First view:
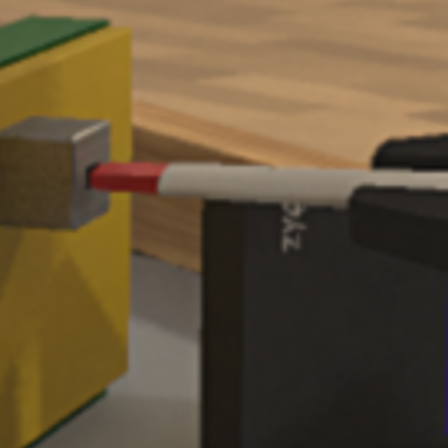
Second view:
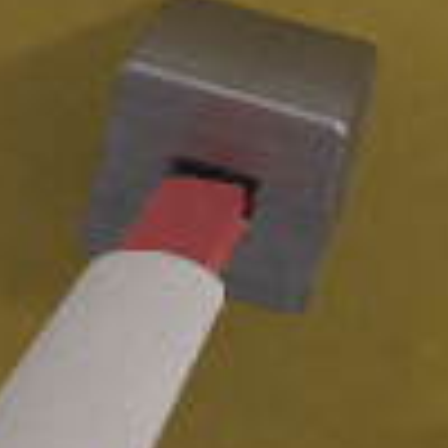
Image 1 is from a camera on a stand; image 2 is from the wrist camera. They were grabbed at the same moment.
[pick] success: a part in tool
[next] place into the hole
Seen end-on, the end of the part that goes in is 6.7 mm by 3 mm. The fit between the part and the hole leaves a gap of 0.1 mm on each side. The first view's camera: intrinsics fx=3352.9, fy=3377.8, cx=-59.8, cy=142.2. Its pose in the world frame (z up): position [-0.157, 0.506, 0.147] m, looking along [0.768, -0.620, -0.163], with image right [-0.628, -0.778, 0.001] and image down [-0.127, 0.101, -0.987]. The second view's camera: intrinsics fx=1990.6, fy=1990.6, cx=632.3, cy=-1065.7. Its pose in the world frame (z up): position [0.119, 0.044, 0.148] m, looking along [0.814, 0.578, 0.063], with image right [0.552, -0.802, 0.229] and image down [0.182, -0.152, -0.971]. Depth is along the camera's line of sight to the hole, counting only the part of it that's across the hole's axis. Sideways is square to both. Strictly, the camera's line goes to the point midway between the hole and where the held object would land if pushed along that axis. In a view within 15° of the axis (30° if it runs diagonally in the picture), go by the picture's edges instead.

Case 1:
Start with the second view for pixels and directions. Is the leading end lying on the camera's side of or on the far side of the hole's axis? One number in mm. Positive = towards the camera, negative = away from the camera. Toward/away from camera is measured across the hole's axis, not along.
0.0
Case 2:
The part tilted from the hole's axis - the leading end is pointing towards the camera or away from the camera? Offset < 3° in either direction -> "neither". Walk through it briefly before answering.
If it were straight, the part would be seen about 31° from end-on
It's seen about 30° from end-on
Its tail end leans 31 - 30 = 1° towards the camera, so its leading end points away from the camera
Answer: neither
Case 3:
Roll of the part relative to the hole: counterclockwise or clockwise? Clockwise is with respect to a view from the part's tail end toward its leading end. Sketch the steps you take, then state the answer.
Across its leading end, its midline runs from (176, 190) to (238, 200)
Matched to the hole, that would run from (177, 185) to (237, 204)
So it's rolled about 8° counterclockwise
Answer: Counterclockwise
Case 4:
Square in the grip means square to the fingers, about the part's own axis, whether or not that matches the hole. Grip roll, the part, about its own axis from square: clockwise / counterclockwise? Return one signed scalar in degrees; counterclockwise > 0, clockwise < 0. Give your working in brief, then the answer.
Across its leading end, its midline runs from (176, 190) to (238, 200)
Square in the fingers, that would run from (176, 193) to (238, 196)
So it's rolled about 6° clockwise
Answer: -6
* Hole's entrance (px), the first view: (92, 175)
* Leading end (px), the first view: (96, 175)
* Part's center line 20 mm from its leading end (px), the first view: (213, 181)
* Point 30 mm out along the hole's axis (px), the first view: (270, 187)
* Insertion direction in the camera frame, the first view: [-0.94, -0.06, 0.35]
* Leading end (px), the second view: (207, 195)
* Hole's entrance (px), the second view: (209, 190)
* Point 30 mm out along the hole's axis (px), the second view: (79, 443)
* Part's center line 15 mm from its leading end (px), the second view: (143, 303)
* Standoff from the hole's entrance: 0.6 mm
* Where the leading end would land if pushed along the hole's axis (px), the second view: (209, 190)
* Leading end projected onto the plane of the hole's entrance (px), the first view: (92, 175)
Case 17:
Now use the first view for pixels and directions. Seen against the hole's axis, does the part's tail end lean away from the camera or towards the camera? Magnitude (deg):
2° towards
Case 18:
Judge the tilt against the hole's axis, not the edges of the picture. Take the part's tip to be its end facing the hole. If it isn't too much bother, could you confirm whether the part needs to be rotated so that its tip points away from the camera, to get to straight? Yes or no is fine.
No
